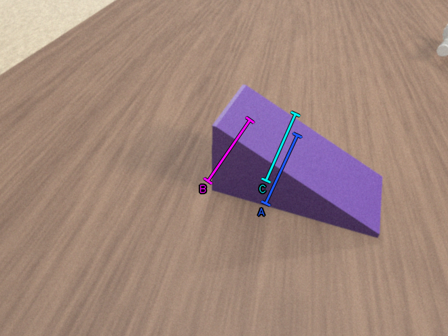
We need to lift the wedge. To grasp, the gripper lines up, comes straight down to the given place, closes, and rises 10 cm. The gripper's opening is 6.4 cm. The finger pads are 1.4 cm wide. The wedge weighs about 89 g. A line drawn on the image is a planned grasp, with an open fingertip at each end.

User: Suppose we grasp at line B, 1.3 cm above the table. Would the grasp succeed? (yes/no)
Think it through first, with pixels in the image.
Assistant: Open fingertips: [207, 180] and [250, 119]
Way in: clear.
The fingers overlap it by 3.0 cm from their tips.
Width at the pads: 4.5 cm
Once gripped, the pads press on it head-on.
Weight: about 89 g
Center of mass: [280, 159], 3.0 cm horizontally from the middle of where it's gripped
The pads can hold that.
Answer: yes
